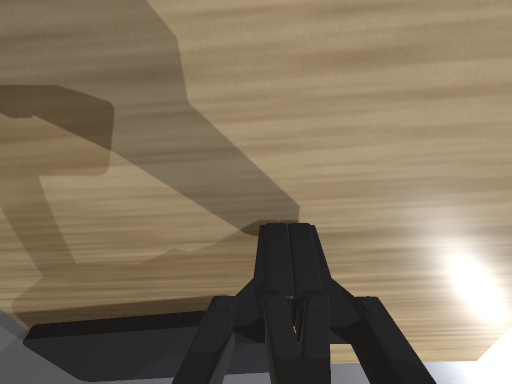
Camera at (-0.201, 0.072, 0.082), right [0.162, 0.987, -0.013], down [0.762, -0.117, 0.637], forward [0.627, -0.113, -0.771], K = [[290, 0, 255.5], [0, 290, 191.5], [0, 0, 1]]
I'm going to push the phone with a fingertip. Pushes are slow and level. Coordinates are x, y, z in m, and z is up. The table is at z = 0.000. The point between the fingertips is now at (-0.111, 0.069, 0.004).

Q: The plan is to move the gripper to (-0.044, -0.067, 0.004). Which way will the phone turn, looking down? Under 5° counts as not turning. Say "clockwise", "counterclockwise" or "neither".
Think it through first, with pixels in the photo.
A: The push goes from (286, 238) to (70, 334).
In the photo, it goes mostly left.
The center of mass is at (159, 349).
The push's line passes above the center of mass.
Pushing left, above the center of mass, turns it counterclockwise.
Answer: counterclockwise
